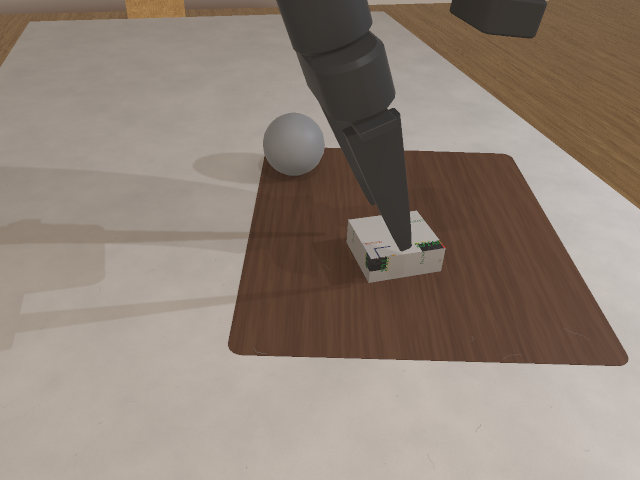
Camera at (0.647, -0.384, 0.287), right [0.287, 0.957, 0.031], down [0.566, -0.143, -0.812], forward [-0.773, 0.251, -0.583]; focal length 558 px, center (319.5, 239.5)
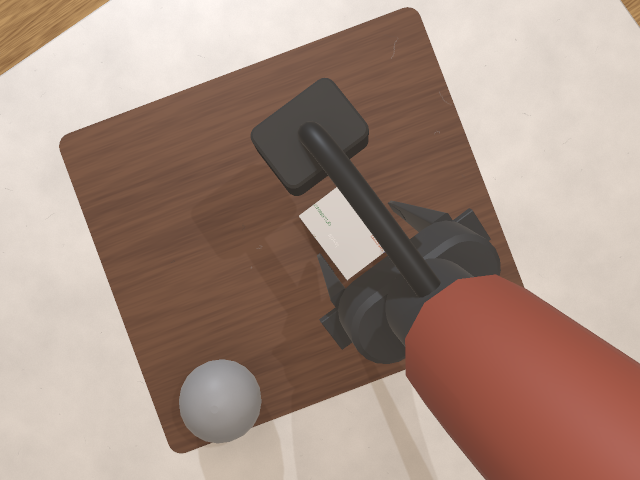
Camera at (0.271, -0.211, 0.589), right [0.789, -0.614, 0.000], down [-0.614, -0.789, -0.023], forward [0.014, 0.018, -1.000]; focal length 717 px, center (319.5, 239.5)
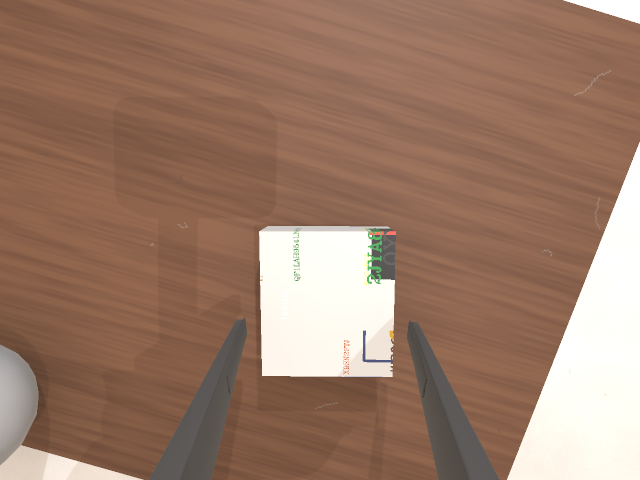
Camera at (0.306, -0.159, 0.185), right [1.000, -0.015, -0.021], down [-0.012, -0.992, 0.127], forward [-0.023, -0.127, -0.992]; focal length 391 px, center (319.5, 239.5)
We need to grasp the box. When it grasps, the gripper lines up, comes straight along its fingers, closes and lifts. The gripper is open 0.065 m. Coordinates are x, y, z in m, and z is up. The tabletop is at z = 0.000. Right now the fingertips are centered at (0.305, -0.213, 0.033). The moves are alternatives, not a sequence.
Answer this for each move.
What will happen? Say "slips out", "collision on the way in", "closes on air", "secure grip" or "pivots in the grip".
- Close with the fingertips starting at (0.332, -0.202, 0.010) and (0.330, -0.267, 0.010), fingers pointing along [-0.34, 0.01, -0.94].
collision on the way in
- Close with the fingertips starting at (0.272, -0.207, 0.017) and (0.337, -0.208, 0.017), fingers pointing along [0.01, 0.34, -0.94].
secure grip
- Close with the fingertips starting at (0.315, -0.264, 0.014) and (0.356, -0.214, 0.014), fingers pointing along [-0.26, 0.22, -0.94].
slips out
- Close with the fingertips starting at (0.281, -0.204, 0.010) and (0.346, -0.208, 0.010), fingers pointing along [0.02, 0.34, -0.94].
collision on the way in
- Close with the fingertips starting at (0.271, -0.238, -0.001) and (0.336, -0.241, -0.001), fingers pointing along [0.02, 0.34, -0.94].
collision on the way in
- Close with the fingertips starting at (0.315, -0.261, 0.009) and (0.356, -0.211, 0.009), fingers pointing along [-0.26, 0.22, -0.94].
slips out
